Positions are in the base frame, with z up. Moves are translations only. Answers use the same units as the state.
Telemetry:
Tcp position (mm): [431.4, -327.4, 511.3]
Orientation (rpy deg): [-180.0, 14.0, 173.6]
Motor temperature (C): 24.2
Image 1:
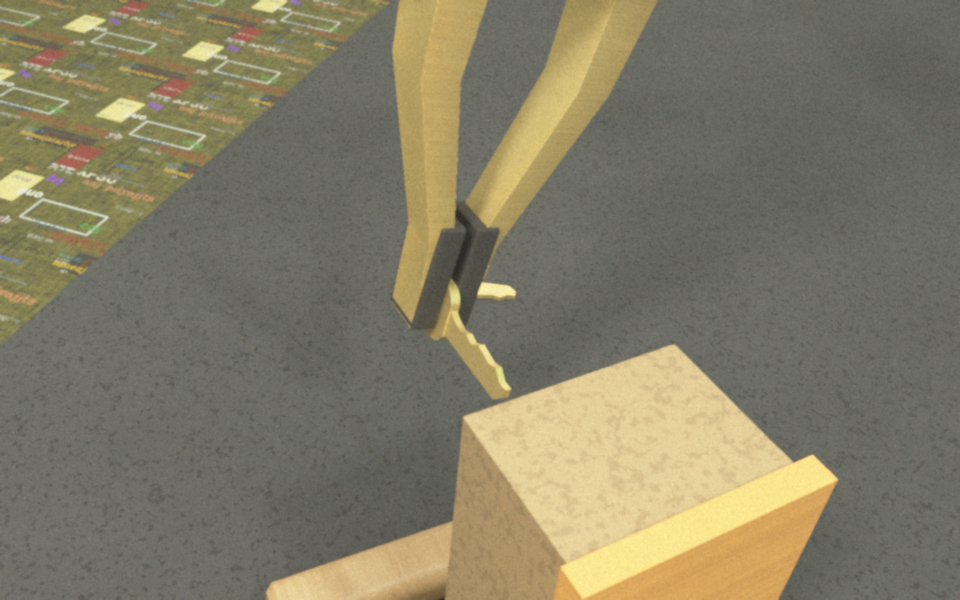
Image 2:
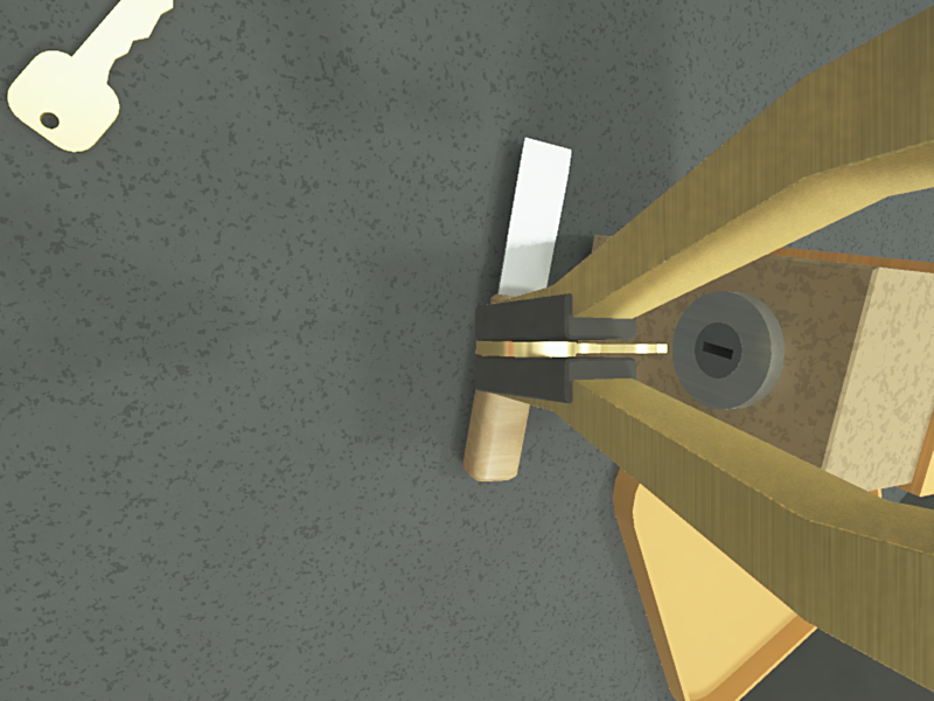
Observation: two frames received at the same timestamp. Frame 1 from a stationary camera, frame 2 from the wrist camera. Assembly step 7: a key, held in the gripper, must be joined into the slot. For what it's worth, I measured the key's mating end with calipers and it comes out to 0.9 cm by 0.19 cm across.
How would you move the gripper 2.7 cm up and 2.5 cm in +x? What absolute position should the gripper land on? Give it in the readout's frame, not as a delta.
[456.4, -327.4, 538.3]
